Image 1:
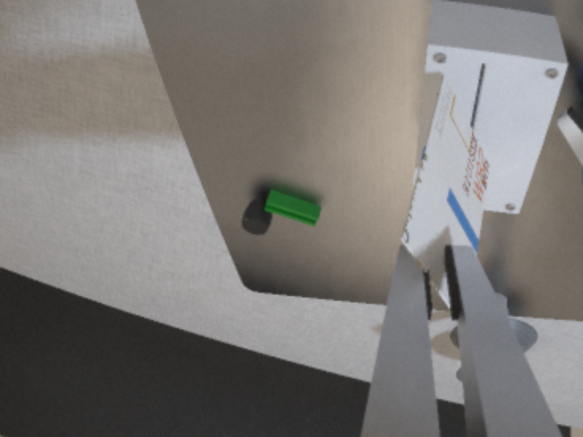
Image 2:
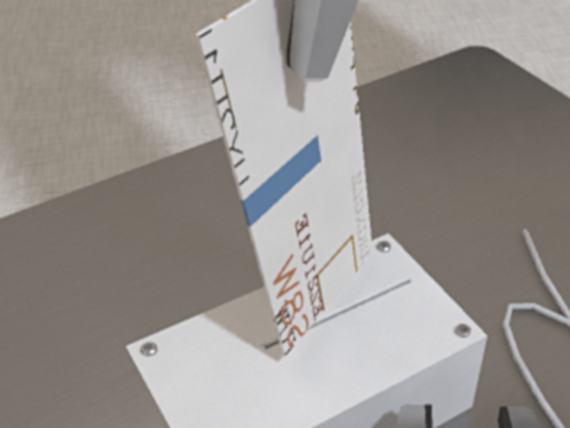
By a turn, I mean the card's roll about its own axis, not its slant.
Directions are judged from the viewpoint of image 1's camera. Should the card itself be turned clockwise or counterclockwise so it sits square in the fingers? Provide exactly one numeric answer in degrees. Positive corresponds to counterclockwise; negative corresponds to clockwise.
-29
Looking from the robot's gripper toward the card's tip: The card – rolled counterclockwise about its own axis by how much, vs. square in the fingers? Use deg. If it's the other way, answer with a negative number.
29
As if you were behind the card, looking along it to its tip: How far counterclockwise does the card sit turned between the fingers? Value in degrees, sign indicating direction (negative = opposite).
29
